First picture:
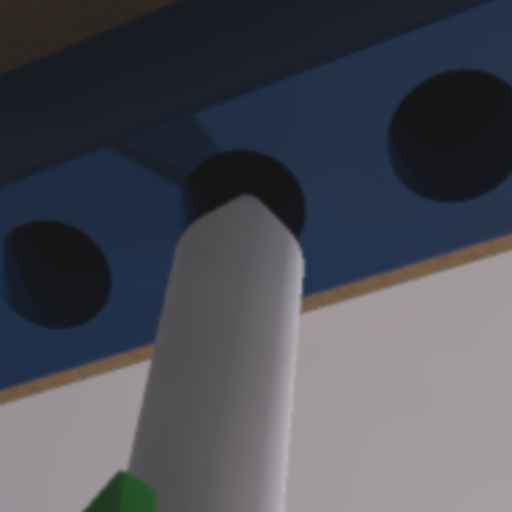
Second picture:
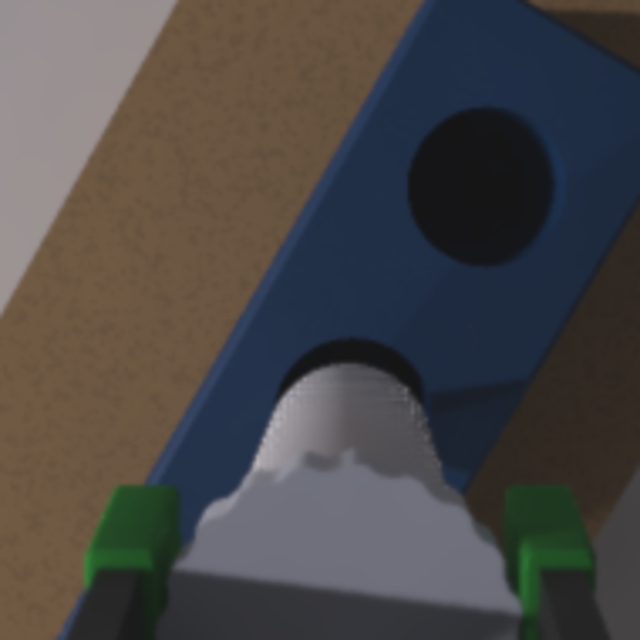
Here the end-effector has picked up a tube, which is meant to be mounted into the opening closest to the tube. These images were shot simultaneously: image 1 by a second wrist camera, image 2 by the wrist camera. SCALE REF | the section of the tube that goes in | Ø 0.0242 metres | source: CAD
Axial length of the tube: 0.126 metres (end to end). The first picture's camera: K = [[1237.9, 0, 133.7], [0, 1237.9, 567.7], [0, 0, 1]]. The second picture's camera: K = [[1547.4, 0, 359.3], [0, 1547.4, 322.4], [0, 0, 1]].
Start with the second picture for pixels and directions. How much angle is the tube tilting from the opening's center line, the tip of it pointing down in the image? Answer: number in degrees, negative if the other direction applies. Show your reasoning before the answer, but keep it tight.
Tip at [349, 423]
50 mm back along its center line: [347, 478]
If it were straight, that would be at [357, 491]
The difference has a component of 12.3 px up in the image
At about 7.51 px/mm, that's 12.3 / 7.51 = 1.6 mm
Its tail end leans asin(1.6 / 50) = 2° that way, so its tip points down in the image
=> 2

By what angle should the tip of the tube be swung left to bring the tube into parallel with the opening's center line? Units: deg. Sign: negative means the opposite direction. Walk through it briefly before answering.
Tip at [349, 423]
50 mm back along its center line: [347, 478]
If it were straight, that would be at [357, 491]
The difference has a component of 9.7 px left
At about 7.64 px/mm, that's 9.7 / 7.64 = 1.3 mm
Its tail end leans asin(1.3 / 50) = 1° that way, so its tip points right
=> 1

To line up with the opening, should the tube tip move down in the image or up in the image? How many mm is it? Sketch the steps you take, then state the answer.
Tip at [349, 423], opening at [352, 415]
Gap along the axis ≈ 0.2 mm
Pushed straight in, it lands at [349, 423]
Its miss has a component of 7.6 px down in the image
Scale that way ≈ 6.05 px/mm
Offset = 7.6 / 6.05 = 1.3 mm
=> up, 1.3 mm

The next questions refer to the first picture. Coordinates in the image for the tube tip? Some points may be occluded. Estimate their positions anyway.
[246, 209]

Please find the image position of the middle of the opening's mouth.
[241, 211]

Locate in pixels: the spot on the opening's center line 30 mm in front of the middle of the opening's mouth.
[228, 288]

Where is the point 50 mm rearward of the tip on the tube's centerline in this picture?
[224, 355]

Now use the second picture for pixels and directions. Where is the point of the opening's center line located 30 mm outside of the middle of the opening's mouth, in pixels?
[356, 451]

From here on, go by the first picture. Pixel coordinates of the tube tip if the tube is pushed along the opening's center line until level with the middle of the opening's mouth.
[246, 208]

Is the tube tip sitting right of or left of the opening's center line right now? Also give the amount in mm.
right, 1.0 mm

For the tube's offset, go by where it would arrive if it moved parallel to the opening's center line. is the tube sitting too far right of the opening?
yes

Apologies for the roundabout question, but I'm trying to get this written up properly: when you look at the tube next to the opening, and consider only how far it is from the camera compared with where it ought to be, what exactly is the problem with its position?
It's too close to the camera

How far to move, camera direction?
0.9 mm away from the camera.
